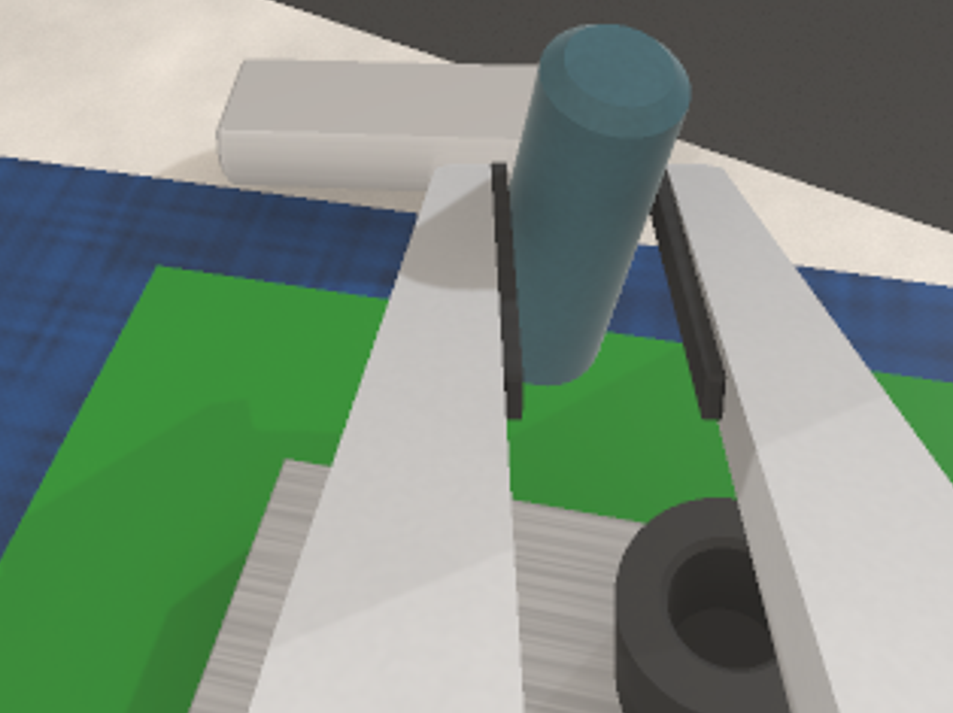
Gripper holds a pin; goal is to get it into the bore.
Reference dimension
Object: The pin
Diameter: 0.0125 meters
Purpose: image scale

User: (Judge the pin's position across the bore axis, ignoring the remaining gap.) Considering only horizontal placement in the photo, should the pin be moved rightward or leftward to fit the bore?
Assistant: It should be moved rightward.
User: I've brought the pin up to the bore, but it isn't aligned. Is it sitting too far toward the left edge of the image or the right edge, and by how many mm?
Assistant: The left edge, 20.3 mm
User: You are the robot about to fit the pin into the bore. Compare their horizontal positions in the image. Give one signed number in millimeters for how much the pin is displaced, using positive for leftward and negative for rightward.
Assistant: +20.3 mm
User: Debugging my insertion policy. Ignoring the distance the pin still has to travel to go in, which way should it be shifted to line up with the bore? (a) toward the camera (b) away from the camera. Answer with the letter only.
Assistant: a
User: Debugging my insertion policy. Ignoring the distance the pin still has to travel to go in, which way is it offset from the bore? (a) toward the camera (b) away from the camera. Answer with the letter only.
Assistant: b
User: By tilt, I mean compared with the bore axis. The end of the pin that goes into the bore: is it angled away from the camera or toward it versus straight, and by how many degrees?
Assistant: Away from the camera, 5°
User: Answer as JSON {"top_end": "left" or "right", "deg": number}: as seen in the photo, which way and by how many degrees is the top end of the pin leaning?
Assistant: {"top_end": "right", "deg": 12}
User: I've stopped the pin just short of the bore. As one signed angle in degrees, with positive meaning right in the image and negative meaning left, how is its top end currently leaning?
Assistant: 12°
